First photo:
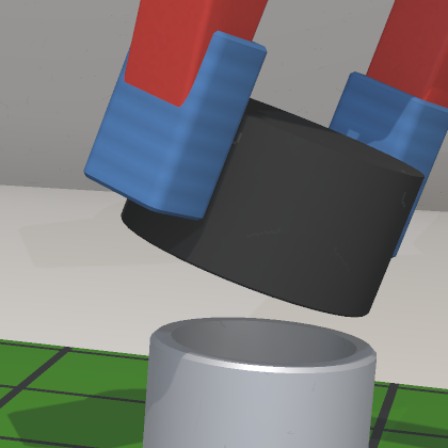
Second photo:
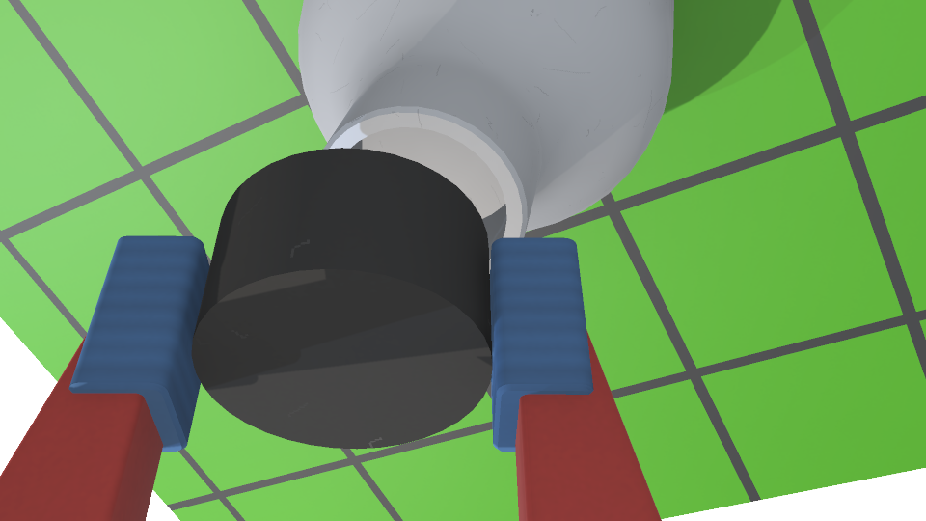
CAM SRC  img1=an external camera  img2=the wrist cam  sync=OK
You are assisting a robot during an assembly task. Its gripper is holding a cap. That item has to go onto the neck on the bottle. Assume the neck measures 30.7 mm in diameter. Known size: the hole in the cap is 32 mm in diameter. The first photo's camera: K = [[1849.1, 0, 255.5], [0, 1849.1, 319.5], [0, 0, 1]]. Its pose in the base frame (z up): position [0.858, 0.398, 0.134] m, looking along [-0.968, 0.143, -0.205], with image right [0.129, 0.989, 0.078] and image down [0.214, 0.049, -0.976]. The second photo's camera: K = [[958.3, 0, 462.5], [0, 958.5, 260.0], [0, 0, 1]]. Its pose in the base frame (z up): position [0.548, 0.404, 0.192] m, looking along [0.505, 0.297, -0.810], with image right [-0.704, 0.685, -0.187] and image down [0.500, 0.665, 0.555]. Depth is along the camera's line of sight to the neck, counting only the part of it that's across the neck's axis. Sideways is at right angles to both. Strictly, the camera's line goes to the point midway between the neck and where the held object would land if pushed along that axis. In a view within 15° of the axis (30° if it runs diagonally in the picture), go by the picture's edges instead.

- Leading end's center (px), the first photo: (244, 264)
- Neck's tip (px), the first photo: (264, 341)
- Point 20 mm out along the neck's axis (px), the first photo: (275, 194)
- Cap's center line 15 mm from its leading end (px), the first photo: (286, 158)
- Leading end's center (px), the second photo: (355, 248)
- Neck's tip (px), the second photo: (417, 209)
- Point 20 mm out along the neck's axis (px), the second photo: (380, 292)
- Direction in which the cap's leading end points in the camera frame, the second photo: [0.00, -0.73, 0.68]
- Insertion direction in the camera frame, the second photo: [0.19, -0.56, 0.81]
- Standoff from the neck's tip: 11.1 mm
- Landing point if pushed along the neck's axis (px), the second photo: (377, 205)
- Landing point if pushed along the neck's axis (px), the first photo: (238, 346)
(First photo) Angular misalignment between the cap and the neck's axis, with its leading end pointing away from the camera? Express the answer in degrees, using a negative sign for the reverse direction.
-1
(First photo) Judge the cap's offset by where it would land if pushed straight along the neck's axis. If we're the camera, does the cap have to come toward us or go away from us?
away from us
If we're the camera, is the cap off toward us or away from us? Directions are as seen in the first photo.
toward us
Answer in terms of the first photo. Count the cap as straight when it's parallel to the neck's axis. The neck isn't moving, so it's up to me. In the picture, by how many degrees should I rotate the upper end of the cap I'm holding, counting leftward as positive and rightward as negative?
17°
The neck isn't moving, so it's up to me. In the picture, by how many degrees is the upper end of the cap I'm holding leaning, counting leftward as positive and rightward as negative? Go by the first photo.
-17°
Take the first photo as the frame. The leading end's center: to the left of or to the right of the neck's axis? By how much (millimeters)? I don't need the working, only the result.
Left, 3.4 mm
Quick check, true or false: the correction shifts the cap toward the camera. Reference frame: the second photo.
True
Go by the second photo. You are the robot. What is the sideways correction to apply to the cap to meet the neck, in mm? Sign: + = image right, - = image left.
+5.3 mm
